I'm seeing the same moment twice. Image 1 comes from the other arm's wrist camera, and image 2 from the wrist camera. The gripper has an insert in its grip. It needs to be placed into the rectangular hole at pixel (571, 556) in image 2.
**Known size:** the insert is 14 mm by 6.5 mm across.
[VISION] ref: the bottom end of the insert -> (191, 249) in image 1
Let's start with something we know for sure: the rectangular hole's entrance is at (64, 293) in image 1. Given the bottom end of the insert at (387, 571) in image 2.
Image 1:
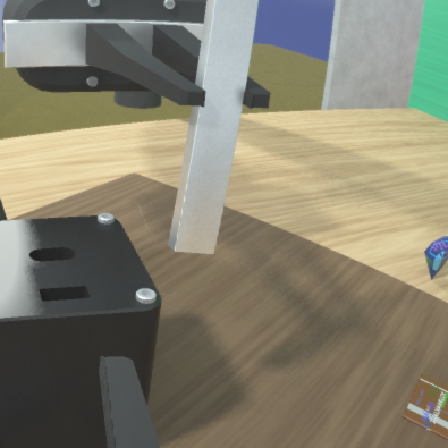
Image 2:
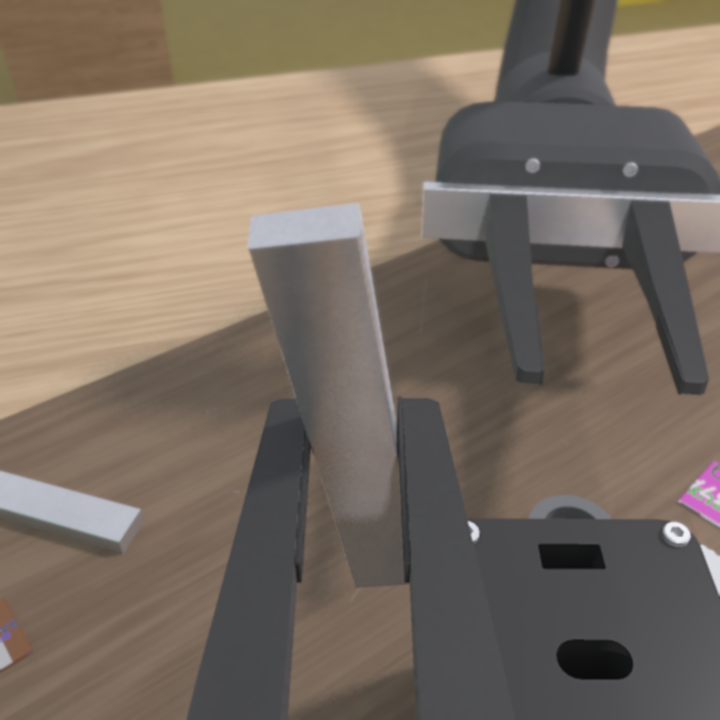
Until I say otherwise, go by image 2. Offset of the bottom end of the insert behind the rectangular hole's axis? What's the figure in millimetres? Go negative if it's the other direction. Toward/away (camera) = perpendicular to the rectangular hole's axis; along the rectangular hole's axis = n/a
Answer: -19.1

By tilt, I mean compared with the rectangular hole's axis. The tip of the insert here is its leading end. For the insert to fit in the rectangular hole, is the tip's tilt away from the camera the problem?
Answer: Yes

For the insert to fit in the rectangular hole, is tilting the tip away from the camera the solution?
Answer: No

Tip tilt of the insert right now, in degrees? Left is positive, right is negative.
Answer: -5°

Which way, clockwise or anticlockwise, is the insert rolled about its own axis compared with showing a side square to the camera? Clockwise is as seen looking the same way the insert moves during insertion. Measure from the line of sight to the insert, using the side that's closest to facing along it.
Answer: clockwise

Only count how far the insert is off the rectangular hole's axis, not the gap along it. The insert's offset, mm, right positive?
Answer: -38.8 mm

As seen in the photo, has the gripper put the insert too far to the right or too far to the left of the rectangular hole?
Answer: It has put it too far to the left.

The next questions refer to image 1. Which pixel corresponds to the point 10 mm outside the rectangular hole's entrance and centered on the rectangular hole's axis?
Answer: (65, 264)

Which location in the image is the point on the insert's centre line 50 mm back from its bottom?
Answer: (219, 93)

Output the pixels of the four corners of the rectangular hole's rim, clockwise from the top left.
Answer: (38, 289), (86, 285), (90, 298), (42, 301)

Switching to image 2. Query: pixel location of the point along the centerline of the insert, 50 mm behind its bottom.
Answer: (354, 435)

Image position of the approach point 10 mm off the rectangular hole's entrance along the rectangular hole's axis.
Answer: (579, 529)

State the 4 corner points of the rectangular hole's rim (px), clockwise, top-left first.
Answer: (537, 543), (599, 543), (606, 569), (542, 569)

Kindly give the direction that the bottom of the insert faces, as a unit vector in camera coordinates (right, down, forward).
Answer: [0.13, 0.65, 0.74]

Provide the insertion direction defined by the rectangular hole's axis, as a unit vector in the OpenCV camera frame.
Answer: [0.01, 0.75, 0.66]

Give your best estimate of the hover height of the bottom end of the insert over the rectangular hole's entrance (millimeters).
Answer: 7.5 mm

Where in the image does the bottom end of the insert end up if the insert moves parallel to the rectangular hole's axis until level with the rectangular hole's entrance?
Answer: (386, 591)

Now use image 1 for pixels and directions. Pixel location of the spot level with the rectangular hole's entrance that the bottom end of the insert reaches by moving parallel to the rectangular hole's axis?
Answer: (188, 269)
